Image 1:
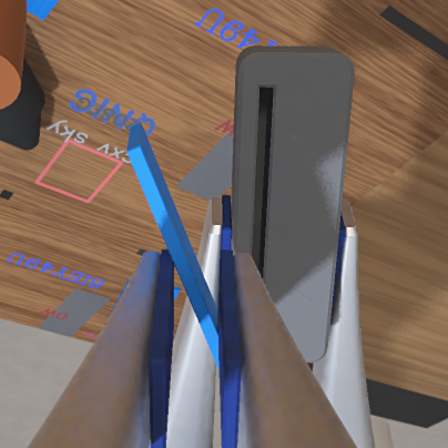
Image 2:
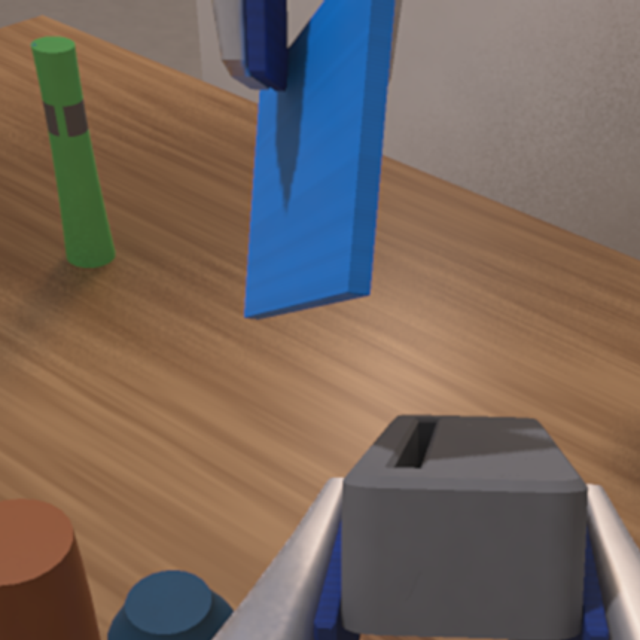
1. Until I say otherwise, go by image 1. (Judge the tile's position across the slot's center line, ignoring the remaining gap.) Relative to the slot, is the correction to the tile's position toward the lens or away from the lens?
Toward the lens

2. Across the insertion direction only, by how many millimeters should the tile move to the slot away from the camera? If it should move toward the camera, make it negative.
-1 mm

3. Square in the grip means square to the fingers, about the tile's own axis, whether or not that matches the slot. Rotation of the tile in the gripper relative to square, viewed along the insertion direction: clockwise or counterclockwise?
Counterclockwise

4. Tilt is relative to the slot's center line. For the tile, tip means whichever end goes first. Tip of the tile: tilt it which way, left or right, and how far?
4° to the right

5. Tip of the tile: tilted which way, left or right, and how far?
4° to the left

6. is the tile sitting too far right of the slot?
no

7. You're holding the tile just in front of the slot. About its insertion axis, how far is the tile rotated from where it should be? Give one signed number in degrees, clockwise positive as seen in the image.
-22°

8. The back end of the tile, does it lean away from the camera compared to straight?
No
